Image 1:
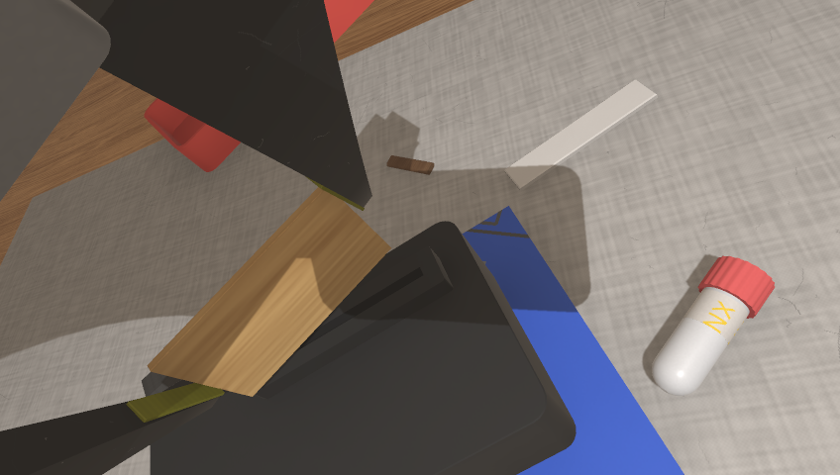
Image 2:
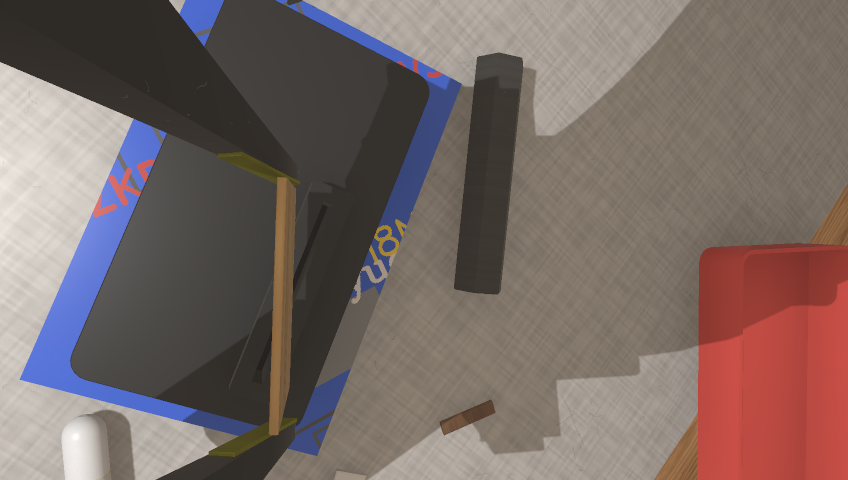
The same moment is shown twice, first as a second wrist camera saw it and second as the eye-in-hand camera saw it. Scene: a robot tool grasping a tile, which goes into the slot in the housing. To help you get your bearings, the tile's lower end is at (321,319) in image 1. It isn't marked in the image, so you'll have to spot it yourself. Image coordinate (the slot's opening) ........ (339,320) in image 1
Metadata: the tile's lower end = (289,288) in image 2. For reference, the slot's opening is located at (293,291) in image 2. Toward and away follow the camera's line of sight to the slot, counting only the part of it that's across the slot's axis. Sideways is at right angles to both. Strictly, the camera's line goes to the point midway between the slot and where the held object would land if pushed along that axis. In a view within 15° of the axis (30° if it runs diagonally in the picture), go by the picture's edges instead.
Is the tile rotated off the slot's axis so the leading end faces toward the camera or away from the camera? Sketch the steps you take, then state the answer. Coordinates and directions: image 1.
If it were straight, the tile would be seen about 43° from end-on
It's seen about 36° from end-on
Its back end leans 43 - 36 = 7° toward the camera, so its leading end points away from the camera
Final answer: away
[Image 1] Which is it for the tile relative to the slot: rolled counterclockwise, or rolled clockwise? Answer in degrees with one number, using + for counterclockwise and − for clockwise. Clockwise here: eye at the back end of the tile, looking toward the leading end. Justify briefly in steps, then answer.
Across its leading end, its midline runs from (252,393) to (388,247)
Matched to the slot, that would run from (241,366) to (405,270)
So it's rolled about 20° counterclockwise
Final answer: 20
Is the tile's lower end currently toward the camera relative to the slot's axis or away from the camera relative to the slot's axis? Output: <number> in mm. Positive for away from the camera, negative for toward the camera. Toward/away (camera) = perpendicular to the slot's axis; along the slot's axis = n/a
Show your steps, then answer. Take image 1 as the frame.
Leading end at (321,319), slot at (339,320)
Gap along the axis ≈ 9.5 mm
Pushed straight in, it lands at (337,329)
Its miss has a component of 2.8 px toward the camera
Scale that way ≈ 2.19 px/mm
Offset = 2.8 / 2.19 = 1.3 mm
Final answer: -1.3
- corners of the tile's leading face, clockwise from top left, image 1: (386,245), (391,249), (253,395), (250,390)
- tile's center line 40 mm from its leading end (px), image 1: (243,277)
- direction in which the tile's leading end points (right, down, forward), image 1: [0.36, 0.41, 0.84]
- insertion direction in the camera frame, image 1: [0.43, 0.48, 0.76]
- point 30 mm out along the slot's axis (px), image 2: (299,305)
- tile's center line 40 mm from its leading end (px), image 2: (278,305)
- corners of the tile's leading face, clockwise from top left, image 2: (288,190), (296,190), (289,385), (282,385)
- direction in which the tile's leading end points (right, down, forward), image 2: [-0.18, -0.02, 0.98]
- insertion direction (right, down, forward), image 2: [-0.30, -0.04, 0.95]
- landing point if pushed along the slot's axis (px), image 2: (287,284)
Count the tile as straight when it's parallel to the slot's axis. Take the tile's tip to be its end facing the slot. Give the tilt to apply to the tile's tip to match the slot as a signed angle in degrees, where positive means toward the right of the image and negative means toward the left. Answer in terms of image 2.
-7°
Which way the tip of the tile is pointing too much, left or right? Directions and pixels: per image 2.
It points too much to the right.
